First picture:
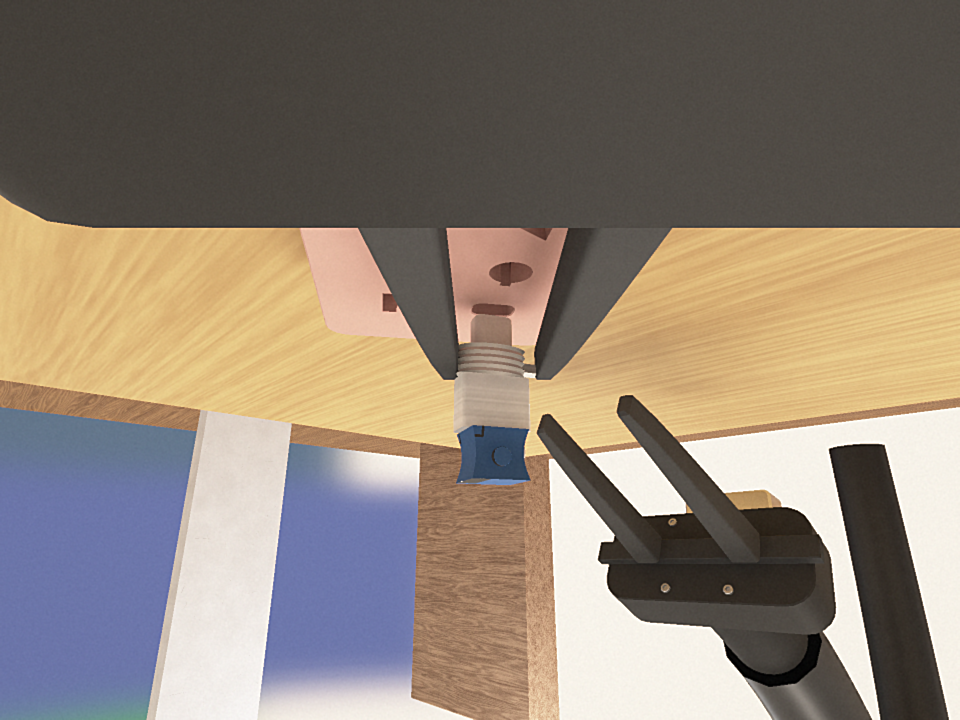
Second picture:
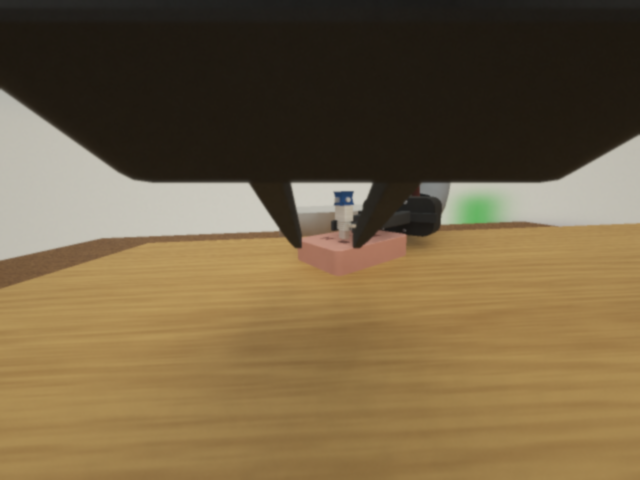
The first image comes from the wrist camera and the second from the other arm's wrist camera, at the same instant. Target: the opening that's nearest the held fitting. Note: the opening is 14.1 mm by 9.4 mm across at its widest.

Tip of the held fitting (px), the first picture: [491, 320]
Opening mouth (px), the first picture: [492, 310]
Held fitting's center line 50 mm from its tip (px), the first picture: [492, 472]
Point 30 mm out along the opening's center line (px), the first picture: [493, 396]
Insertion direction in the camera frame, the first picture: [0.00, -0.95, 0.32]
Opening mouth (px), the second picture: [343, 241]
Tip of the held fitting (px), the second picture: [344, 238]
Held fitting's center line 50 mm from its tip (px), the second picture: [343, 193]
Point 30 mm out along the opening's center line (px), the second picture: [343, 215]
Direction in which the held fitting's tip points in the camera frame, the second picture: [0.04, 0.98, 0.21]
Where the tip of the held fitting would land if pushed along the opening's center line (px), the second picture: [344, 241]
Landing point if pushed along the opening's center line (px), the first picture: [491, 308]

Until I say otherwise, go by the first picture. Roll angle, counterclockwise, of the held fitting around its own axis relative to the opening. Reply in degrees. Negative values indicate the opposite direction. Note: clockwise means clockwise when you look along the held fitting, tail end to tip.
-9.6

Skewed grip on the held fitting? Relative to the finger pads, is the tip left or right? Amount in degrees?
0.0 deg

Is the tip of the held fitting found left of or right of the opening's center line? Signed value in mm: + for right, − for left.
-1

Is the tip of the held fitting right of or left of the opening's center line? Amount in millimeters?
Left, 1 mm

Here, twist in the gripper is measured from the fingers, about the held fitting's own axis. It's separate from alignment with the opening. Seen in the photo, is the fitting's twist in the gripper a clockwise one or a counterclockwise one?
It's a clockwise twist.

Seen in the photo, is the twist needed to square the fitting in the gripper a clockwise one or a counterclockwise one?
It's a counterclockwise twist.

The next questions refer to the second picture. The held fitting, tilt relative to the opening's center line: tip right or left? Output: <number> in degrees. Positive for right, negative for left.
0.0
